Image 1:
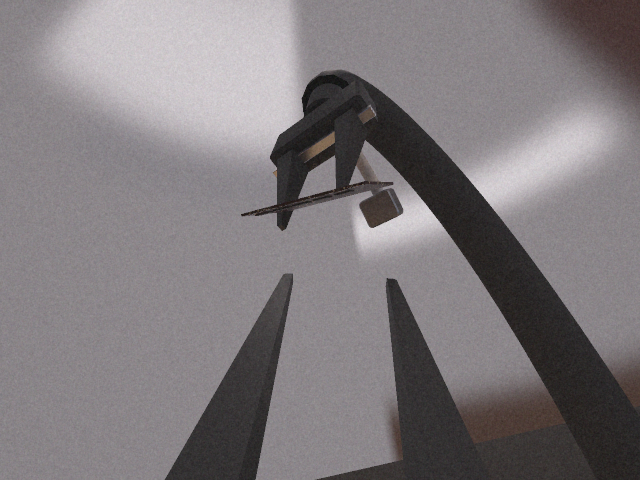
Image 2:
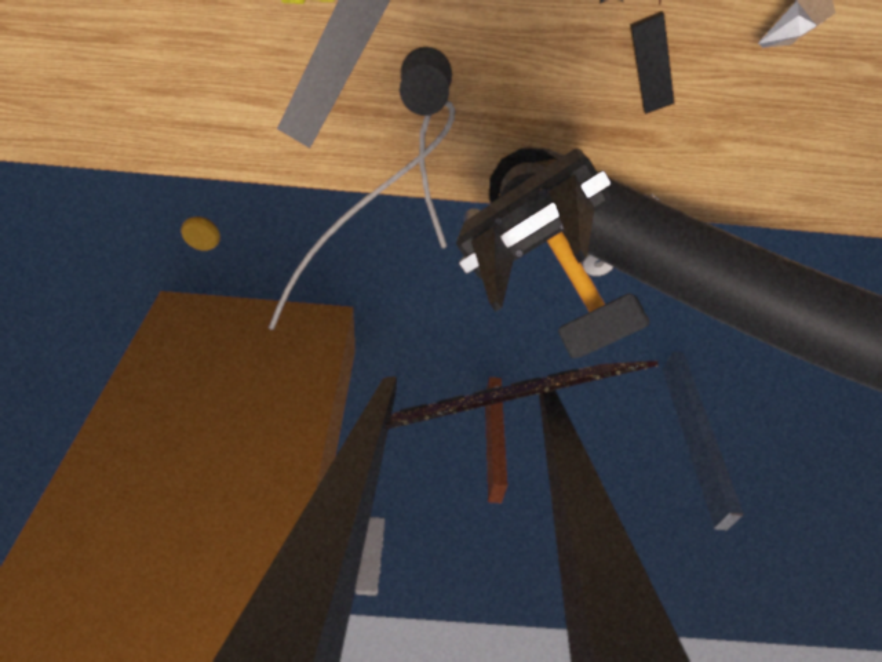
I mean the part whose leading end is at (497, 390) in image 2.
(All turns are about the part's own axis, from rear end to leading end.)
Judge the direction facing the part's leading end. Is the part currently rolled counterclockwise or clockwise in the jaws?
Clockwise
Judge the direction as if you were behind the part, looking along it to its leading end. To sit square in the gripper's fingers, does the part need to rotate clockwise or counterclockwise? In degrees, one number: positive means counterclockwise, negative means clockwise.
-16
